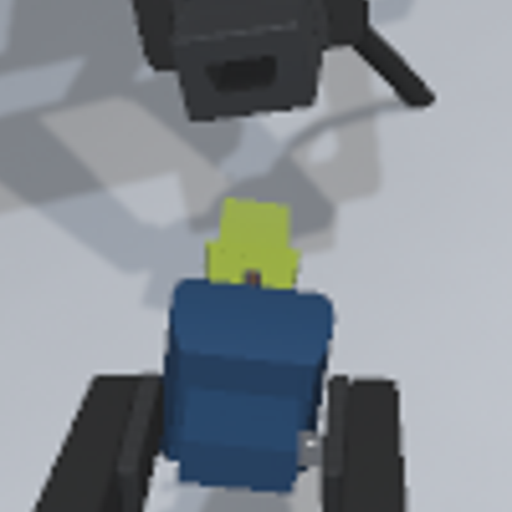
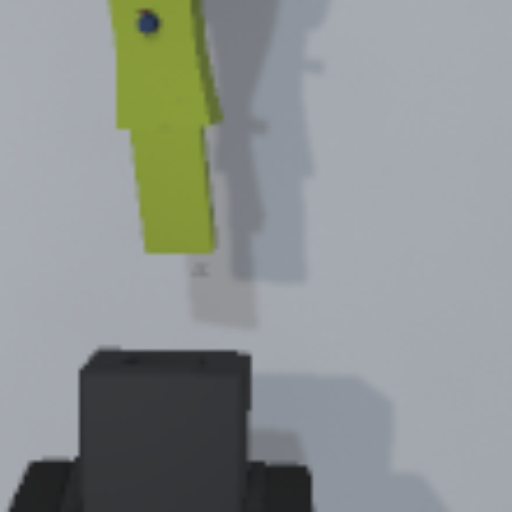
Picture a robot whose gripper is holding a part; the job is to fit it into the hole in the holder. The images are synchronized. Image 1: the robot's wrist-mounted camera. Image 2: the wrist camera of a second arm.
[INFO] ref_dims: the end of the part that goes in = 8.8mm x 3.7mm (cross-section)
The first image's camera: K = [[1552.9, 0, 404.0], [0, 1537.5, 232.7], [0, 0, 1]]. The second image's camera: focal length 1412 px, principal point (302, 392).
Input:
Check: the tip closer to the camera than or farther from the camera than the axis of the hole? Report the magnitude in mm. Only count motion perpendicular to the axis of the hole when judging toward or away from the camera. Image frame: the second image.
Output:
Farther, 15.4 mm
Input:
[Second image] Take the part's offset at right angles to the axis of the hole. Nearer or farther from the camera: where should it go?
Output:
nearer
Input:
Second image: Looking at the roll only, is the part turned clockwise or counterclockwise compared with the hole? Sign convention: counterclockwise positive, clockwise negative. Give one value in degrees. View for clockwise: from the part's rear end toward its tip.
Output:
-18
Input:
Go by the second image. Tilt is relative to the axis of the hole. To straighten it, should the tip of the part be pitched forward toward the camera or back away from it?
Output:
The tip should be pitched forward toward the camera.
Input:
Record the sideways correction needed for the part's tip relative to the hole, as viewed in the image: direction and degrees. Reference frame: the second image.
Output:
Left, 6°
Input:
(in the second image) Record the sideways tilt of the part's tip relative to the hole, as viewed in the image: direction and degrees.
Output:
Right, 6°
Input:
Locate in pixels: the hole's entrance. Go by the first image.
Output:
(242, 75)
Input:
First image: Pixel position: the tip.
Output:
(255, 213)
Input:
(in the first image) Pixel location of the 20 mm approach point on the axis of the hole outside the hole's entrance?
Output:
(224, 144)
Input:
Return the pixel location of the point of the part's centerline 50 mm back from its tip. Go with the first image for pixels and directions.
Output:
(242, 400)
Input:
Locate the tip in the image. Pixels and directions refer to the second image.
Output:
(184, 249)
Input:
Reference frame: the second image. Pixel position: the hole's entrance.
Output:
(167, 360)
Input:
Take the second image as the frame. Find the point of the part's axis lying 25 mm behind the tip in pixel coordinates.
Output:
(159, 32)
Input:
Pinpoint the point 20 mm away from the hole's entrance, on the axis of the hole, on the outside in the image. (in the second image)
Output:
(166, 175)
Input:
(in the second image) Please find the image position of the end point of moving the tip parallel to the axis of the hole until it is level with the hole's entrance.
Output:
(184, 334)
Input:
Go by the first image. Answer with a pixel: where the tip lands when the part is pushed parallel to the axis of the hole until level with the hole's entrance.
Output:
(263, 176)
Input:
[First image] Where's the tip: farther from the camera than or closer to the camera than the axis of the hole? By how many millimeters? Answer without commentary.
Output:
Farther, 14.4 mm
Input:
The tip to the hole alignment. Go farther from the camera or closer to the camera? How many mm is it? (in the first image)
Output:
Closer, 14.4 mm
